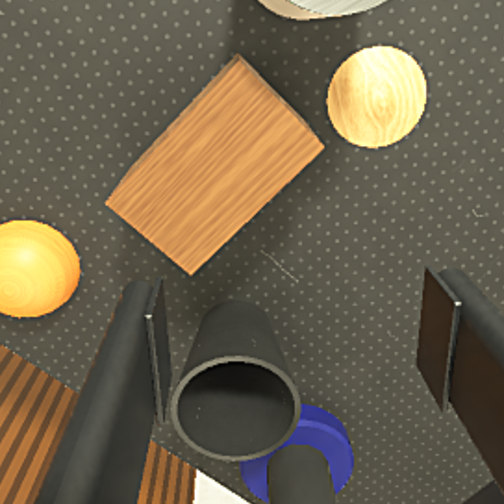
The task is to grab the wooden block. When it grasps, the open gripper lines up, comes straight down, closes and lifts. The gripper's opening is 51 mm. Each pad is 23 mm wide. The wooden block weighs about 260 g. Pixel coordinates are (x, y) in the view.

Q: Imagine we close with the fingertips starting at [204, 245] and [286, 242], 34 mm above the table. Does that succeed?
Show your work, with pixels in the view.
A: Way in: a finger hits the wooden block at [199, 267].
Answer: No.
